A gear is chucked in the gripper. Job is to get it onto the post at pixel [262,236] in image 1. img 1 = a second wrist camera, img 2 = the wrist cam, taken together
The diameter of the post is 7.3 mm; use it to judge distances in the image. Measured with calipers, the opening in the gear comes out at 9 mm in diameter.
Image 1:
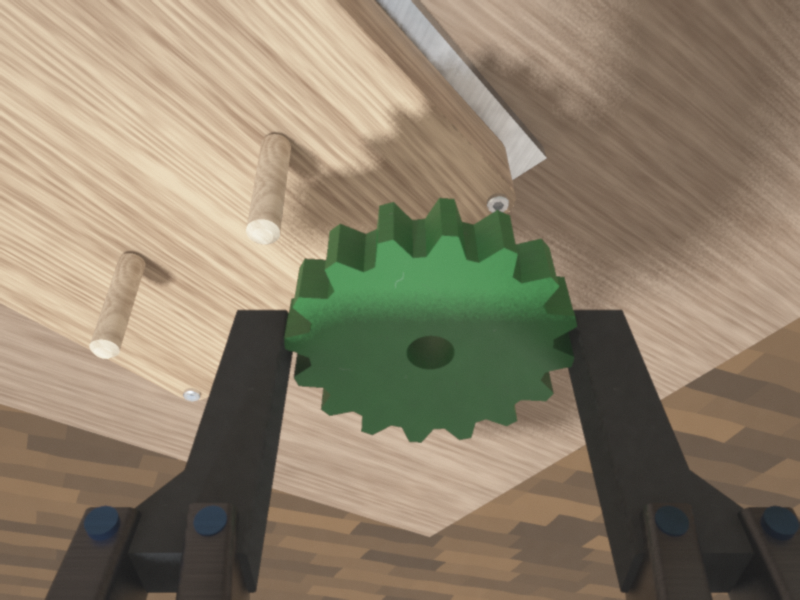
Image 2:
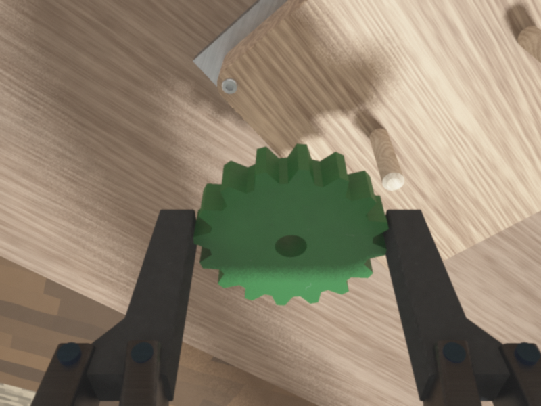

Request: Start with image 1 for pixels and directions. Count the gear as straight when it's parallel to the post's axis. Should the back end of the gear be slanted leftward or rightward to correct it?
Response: It should be slanted rightward.
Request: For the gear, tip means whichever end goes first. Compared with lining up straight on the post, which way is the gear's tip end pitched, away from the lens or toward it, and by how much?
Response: Away from the lens, 6°
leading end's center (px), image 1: x=428, y=312
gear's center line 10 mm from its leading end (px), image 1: x=430, y=349
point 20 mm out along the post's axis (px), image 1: x=252, y=305
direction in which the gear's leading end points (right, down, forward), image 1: [0.00, -0.66, 0.75]
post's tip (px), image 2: x=394, y=183
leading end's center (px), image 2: x=289, y=219
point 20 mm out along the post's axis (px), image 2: x=405, y=221
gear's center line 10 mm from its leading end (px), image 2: x=290, y=243
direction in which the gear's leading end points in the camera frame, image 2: [0.00, -0.66, 0.75]
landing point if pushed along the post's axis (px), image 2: x=289, y=179
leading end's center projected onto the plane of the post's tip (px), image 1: x=423, y=238
